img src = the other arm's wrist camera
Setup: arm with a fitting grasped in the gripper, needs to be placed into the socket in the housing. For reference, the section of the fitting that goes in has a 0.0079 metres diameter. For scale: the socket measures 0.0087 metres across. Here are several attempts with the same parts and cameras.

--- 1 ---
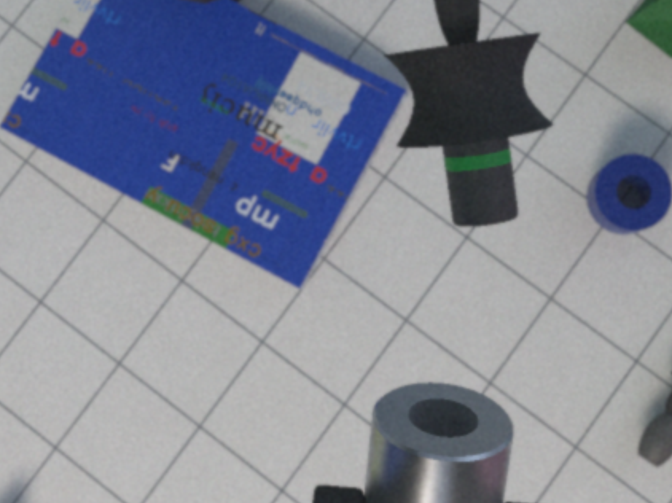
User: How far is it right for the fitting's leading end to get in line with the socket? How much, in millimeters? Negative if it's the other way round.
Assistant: -2.1
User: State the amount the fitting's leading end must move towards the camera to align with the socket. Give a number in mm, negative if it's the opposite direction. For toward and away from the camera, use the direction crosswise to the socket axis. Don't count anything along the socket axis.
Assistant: +2.8
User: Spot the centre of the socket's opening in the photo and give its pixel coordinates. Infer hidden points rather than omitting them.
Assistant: [443, 417]

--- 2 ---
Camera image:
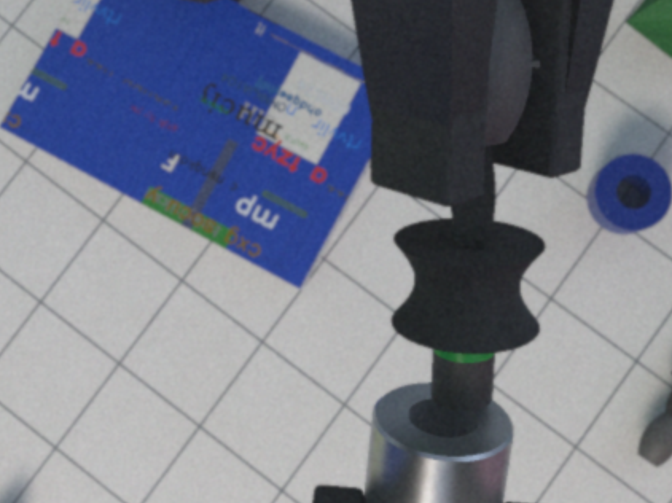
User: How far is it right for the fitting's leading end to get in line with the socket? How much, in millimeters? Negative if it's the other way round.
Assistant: -1.9
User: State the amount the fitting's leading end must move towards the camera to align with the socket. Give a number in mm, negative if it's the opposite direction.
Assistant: +4.5
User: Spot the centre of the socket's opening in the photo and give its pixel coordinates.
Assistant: [443, 417]

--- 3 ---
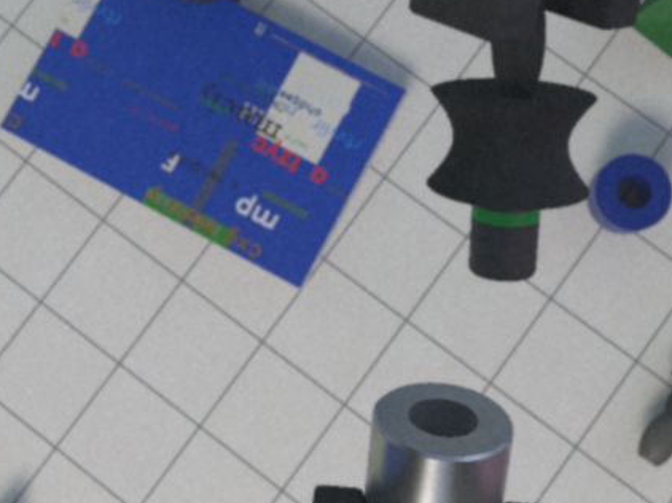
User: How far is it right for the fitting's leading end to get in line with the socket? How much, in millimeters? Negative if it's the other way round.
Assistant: -4.6
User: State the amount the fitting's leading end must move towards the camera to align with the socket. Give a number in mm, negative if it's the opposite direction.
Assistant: -0.8
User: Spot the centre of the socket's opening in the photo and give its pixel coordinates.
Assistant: [443, 417]

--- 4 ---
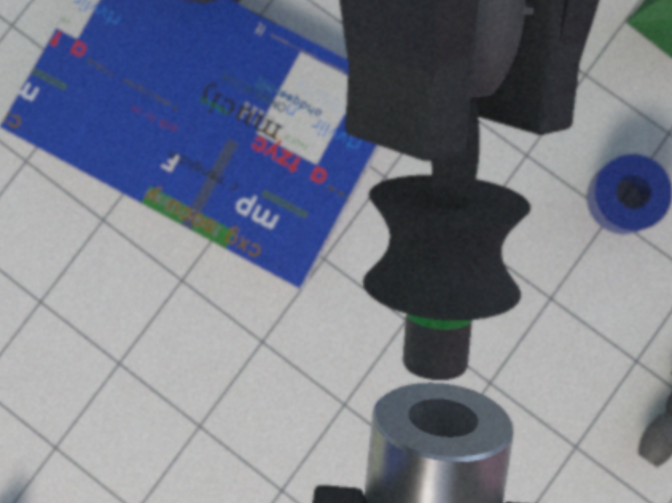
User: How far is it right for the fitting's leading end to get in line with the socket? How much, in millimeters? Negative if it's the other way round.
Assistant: +1.8
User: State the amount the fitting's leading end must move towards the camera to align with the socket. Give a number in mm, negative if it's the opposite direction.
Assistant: -2.0
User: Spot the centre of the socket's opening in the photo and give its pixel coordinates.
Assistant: [443, 417]

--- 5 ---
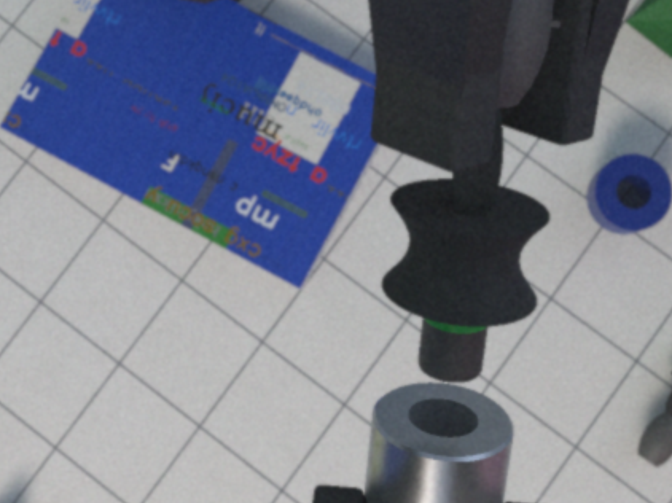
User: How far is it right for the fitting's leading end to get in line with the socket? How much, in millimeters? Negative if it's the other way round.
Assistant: 0.0
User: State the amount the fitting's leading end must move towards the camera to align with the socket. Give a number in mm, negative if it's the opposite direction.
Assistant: 0.0
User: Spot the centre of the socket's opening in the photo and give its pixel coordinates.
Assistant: [443, 417]
